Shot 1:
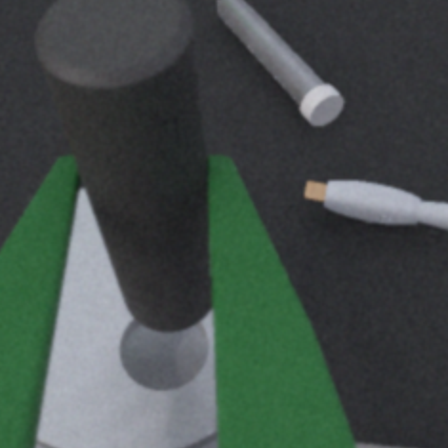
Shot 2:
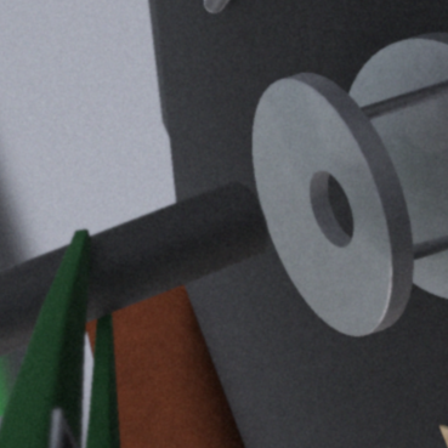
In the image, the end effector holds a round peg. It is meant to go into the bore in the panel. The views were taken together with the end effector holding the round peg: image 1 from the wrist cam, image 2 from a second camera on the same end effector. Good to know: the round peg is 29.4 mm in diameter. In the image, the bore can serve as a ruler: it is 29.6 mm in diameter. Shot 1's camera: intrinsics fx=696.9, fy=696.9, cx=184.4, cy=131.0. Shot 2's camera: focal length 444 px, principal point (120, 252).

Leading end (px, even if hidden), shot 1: (171, 289)
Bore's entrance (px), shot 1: (164, 346)
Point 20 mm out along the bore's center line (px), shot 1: (159, 316)
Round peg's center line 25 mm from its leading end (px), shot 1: (162, 248)
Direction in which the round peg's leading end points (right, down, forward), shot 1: [0.08, 0.62, 0.78]
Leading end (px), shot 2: (251, 215)
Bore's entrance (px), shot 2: (330, 209)
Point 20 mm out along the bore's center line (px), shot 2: (277, 225)
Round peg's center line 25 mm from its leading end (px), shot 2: (189, 239)
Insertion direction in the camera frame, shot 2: [0.95, -0.30, -0.02]
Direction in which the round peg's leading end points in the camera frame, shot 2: [0.93, -0.36, 0.02]
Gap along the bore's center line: 27 mm
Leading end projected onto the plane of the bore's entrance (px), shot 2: (322, 193)
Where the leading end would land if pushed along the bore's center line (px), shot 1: (177, 331)
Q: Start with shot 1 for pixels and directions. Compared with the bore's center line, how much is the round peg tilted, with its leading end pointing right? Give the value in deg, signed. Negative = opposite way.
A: 2
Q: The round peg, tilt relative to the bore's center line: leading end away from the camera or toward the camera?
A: Away
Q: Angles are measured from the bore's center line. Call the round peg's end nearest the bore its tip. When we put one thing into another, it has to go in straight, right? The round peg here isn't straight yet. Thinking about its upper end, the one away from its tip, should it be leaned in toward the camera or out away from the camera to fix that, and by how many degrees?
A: Out away from the camera, 4 degrees.
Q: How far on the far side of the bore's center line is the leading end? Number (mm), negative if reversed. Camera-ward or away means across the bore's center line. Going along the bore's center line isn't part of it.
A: 5
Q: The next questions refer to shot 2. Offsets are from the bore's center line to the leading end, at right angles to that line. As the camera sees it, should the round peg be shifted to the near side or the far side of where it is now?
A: the near side
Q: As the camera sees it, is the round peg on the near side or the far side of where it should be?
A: the far side
